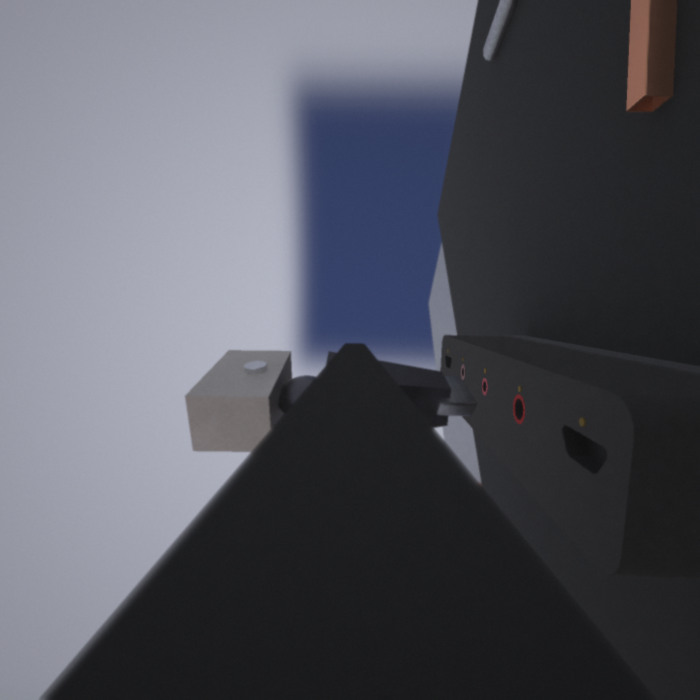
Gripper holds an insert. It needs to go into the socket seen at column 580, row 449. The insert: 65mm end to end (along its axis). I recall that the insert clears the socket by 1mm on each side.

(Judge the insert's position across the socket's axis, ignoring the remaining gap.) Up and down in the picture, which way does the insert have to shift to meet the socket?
Down
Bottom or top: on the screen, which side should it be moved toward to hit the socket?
bottom
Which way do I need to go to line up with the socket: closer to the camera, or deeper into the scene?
Closer to the camera.
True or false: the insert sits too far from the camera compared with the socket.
True
